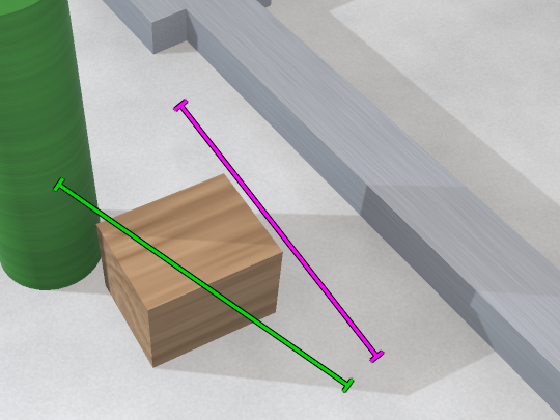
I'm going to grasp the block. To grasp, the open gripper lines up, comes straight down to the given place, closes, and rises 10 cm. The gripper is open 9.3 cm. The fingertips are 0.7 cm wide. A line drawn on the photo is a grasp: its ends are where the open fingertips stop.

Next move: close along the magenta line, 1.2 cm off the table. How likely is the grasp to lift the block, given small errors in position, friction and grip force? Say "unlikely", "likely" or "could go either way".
unlikely
